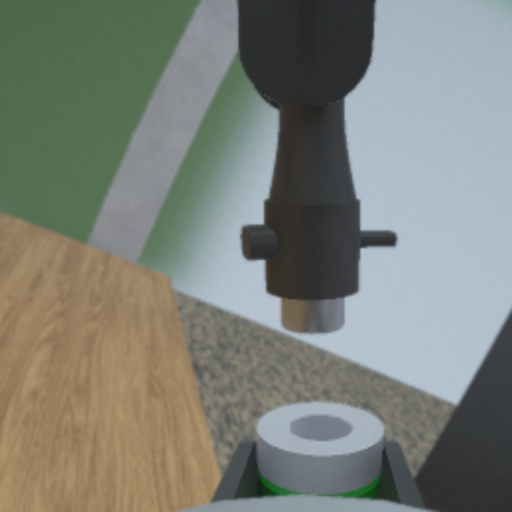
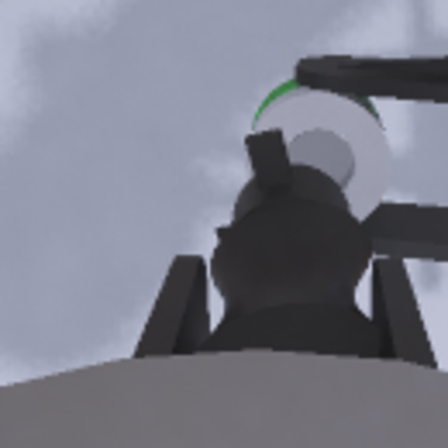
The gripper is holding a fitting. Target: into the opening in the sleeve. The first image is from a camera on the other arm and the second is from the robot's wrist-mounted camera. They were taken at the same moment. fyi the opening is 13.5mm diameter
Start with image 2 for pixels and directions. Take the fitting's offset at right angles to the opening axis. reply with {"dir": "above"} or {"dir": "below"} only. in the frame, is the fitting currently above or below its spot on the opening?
{"dir": "below"}
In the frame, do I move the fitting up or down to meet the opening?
up
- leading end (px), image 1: (312, 325)
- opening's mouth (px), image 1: (320, 426)
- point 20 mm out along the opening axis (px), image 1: (322, 337)
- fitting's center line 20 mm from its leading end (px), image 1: (312, 231)
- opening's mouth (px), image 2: (318, 165)
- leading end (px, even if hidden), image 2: (292, 205)
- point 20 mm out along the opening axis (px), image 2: (319, 193)
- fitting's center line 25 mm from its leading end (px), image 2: (291, 256)
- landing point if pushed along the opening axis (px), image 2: (293, 175)
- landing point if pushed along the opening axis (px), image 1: (310, 417)
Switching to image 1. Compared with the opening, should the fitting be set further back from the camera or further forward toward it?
Further forward
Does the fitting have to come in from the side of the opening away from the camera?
Yes
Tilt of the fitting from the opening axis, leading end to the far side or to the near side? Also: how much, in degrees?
0°
